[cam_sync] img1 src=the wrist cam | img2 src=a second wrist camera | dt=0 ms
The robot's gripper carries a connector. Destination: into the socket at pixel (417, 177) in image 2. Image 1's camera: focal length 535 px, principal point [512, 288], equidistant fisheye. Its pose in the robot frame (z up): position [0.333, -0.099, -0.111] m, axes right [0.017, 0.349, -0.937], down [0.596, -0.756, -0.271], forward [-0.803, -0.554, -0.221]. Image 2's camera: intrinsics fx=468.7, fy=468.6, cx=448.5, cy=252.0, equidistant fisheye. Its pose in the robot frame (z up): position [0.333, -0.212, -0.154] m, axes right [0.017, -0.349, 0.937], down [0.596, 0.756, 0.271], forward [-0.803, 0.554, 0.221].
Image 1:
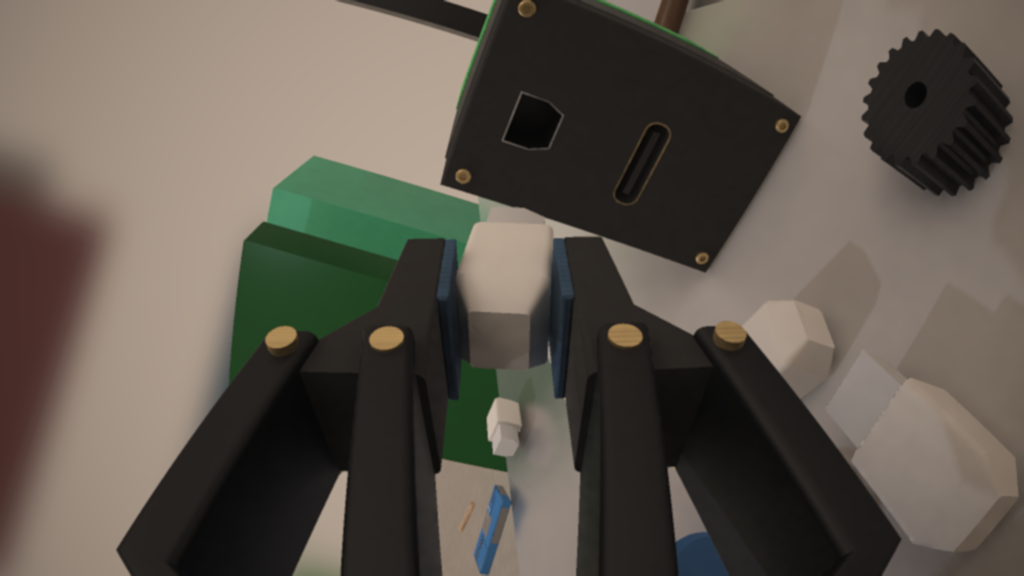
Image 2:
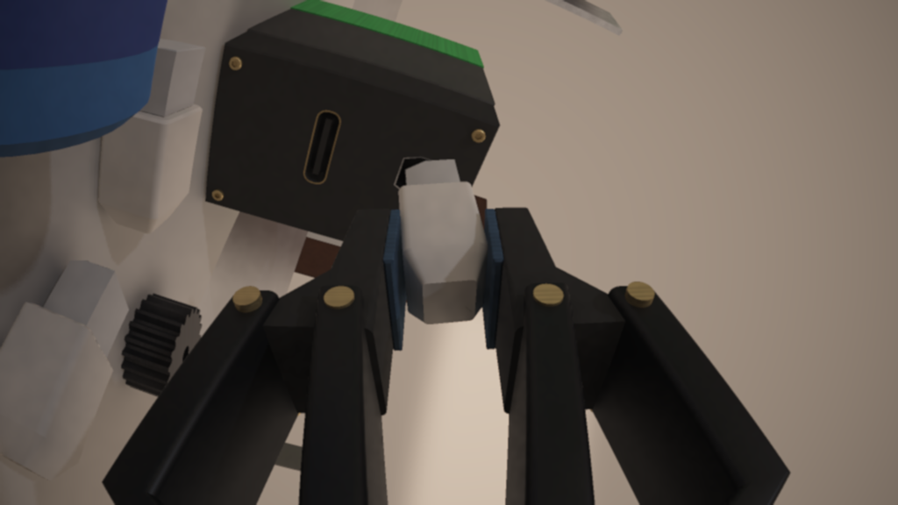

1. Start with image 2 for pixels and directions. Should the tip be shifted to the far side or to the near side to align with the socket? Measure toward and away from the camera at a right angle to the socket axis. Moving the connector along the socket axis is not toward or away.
Far side

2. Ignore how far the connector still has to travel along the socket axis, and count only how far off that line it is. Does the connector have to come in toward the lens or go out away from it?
out

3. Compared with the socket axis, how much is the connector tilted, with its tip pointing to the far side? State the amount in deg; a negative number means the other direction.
-5

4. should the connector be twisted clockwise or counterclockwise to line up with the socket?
clockwise

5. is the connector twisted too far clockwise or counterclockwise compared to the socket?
counterclockwise

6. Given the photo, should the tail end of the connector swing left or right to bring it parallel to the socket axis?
Left
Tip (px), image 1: [518, 235]
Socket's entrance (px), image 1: [534, 124]
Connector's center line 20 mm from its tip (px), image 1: [510, 278]
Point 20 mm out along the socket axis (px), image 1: [538, 151]
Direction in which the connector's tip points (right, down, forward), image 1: [0.09, -0.52, 0.85]
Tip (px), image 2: [430, 184]
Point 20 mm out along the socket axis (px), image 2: [414, 207]
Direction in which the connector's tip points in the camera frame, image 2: [-0.12, -0.67, 0.74]
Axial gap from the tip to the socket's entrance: 33.9 mm
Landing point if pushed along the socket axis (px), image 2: [432, 134]
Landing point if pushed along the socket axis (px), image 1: [514, 175]
